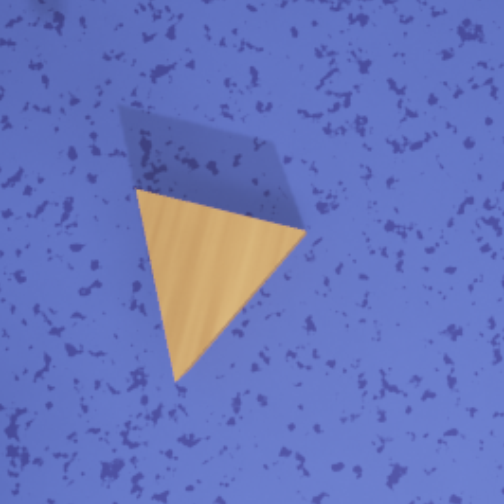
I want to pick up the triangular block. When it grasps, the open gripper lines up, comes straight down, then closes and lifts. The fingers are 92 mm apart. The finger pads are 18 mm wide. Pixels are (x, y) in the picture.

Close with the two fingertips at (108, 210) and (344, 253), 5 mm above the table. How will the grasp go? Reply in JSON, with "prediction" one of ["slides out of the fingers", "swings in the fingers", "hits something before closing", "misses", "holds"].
{"prediction": "holds"}
